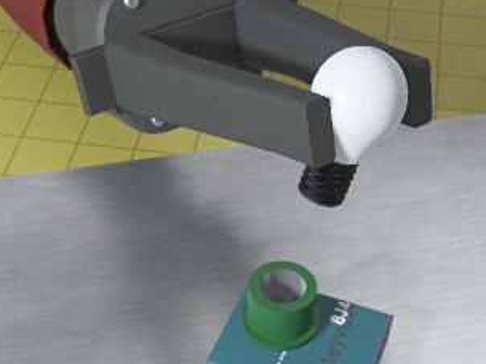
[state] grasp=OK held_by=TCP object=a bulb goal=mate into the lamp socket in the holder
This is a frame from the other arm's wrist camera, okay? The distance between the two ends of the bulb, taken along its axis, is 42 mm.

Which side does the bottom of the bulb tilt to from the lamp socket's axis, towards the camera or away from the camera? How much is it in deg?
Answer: Towards, 14 degrees

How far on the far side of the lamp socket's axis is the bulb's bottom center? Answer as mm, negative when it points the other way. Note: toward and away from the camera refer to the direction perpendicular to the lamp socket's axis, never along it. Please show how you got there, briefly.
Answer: Bottom at [320, 194], lamp socket at [282, 285]
Gap along the axis ≈ 41.8 mm
Pushed straight in, it lands at [308, 293]
Its miss has a component of 5.6 px towards the camera
Scale that way ≈ 2.31 px/mm
Offset = 5.6 / 2.31 = 2.4 mm
Answer: -2.4

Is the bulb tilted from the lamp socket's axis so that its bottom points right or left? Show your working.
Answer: Bottom at [320, 194]
30 mm back along its center line: [359, 96]
If it were straight, that would be at [330, 105]
The difference has a component of 28.4 px right
At about 3.91 px/mm, that's 28.4 / 3.91 = 7.3 mm
Its top leans asin(7.3 / 30) = 14° that way, so its bottom points left
Answer: Left
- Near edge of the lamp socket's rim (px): [280, 303]
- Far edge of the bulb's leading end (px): [319, 183]
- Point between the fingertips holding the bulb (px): [371, 113]
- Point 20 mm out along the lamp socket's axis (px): [286, 241]
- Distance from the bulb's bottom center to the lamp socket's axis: 8.9 mm
